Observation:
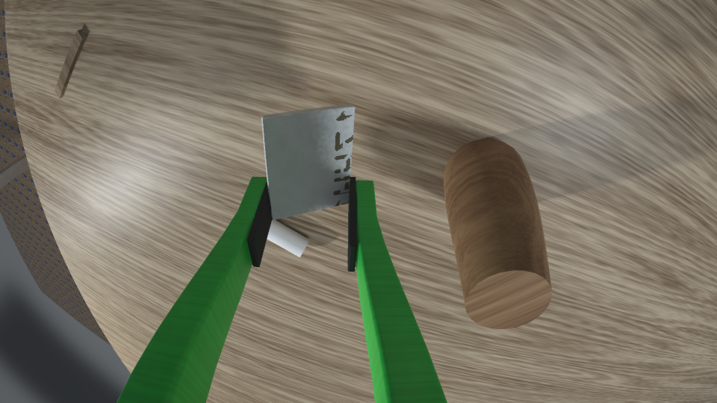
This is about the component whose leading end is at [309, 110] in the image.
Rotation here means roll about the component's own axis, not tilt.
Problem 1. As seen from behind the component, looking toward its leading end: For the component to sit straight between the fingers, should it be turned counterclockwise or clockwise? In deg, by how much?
Counterclockwise, 24°
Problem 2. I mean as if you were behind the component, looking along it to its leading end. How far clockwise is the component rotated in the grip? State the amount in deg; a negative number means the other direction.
24
